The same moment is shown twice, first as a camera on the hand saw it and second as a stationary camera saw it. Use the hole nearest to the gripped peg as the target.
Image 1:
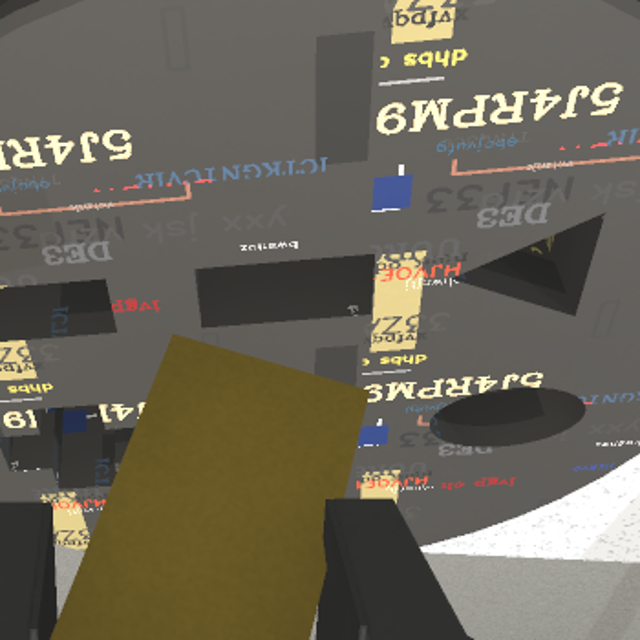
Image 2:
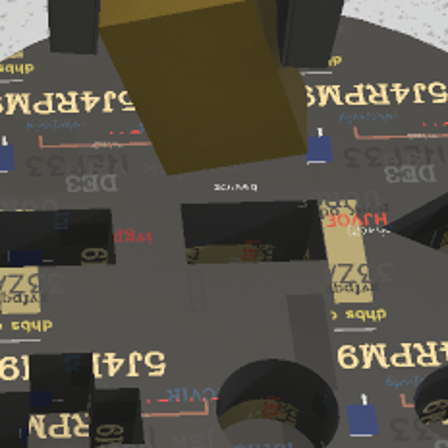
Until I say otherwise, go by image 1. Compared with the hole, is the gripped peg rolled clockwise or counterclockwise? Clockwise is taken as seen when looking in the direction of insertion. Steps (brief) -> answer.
Across its tip, its midline runs from (172, 362) to (361, 418)
Matched to the hole, that would run from (172, 368) to (362, 412)
So it's rolled about 7° clockwise
Answer: Clockwise
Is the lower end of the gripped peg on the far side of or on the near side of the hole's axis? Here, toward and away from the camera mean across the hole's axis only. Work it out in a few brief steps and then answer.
Image 1: tip at (265, 389), hole at (285, 292)
Image 2: tip at (236, 133), hole at (252, 231)
Let g be the gap along the axis, d the offset away from image 1's camera, and s the offset to the right in image 1
s ≈ -4.1 mm
In image 1 it looks 11.2 mm out along the axis: 0.78 g + 0.63 d + 0.01 s = 11.2
In image 2 it looks 15.2 mm out along the axis: 0.62 g - 0.75 d + 0.24 s = 15.2
Solving: g = 19.1 mm, d = -5.8 mm
Answer: Near side
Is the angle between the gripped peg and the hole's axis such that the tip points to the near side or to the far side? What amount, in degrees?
0°
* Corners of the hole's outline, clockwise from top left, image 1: (194, 269), (375, 253), (371, 314), (201, 328)
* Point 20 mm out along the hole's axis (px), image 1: (302, 417)
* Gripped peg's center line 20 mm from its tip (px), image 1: (216, 541)
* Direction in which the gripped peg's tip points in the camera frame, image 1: [0.33, -0.72, 0.61]
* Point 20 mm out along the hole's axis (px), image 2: (267, 156)
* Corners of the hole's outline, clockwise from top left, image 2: (180, 203), (317, 199), (326, 260), (187, 264)
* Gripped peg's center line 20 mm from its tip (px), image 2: (205, 58)
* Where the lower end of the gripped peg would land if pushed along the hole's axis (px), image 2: (224, 206)
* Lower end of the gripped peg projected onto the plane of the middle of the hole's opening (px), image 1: (251, 268)
